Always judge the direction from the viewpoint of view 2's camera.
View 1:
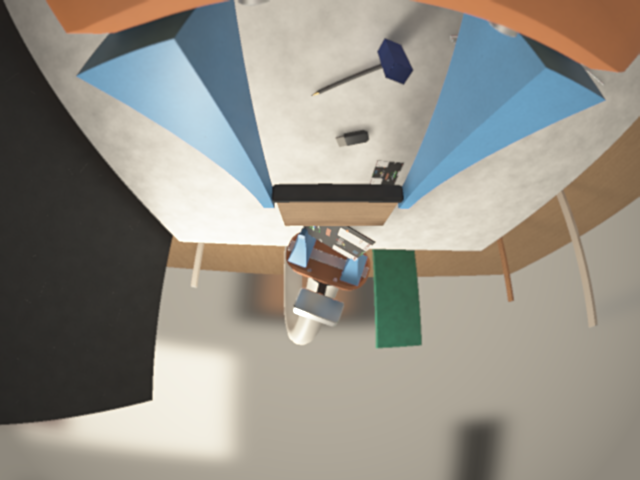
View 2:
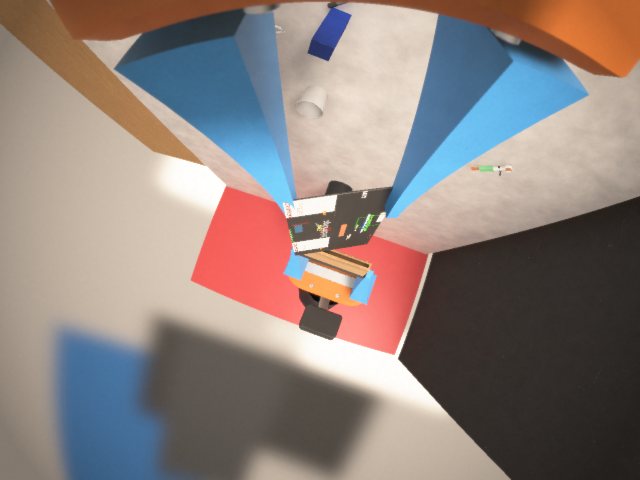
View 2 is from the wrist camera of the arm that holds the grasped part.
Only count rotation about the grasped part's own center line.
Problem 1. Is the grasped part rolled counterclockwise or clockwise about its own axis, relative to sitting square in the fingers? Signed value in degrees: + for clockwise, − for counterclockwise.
-10
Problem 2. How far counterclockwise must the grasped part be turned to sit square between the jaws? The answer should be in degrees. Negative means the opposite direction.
-10
